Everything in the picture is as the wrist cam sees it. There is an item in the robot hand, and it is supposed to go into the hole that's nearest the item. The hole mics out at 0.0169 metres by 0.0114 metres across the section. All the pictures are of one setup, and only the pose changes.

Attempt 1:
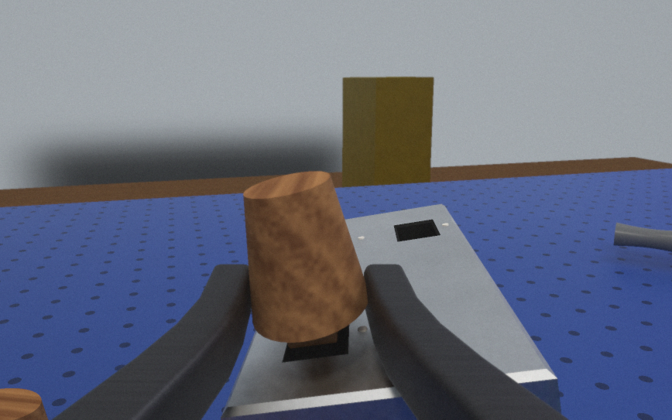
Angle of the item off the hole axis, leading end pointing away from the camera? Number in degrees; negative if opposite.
0
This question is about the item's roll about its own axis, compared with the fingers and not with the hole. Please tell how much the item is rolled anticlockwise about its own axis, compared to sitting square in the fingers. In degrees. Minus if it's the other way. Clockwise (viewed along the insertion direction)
-6
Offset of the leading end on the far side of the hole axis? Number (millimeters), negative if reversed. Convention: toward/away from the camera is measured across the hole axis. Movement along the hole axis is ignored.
0.0
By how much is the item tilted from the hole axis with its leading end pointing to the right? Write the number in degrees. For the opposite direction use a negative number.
0
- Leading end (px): (316, 328)
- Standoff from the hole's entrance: 1.6 mm

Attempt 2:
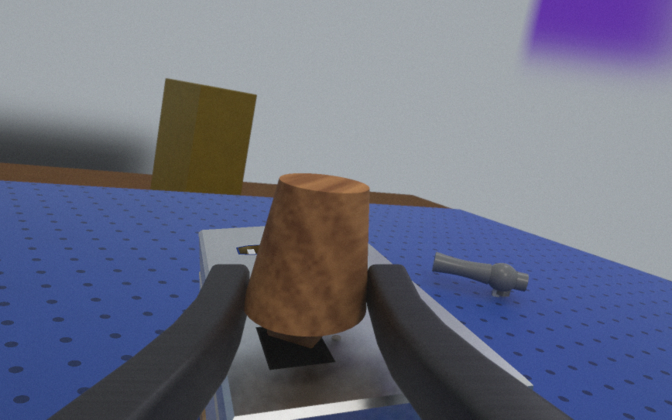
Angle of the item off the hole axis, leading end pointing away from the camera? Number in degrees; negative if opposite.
-2
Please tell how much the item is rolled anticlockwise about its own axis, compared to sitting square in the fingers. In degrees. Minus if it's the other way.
-20
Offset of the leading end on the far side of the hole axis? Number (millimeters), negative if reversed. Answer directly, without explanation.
0.9
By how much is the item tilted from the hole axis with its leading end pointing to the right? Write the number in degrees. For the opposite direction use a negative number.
-8
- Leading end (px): (302, 329)
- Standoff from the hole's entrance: 2.8 mm
